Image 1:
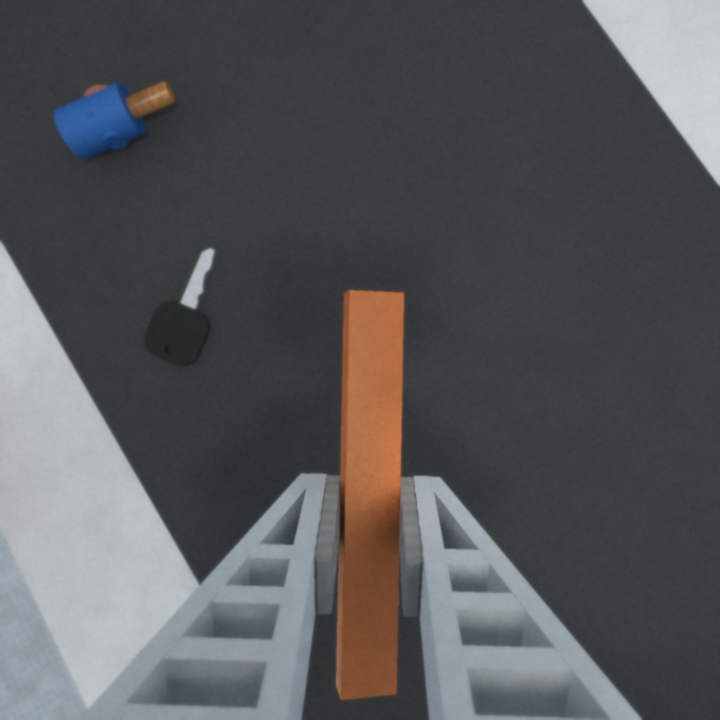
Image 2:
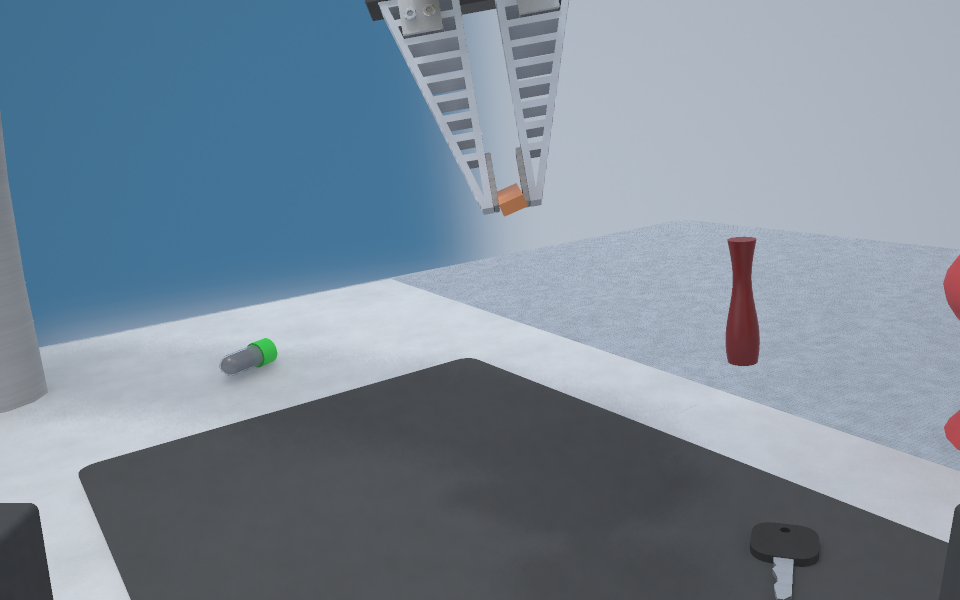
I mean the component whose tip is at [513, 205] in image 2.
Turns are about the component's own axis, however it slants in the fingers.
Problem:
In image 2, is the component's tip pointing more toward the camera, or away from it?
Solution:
toward

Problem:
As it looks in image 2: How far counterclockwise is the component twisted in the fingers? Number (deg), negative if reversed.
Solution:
14

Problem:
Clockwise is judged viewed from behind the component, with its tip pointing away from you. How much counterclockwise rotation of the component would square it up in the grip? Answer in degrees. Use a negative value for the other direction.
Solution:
14

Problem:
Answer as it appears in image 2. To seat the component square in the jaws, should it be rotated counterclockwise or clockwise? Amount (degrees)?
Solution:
clockwise, 14°
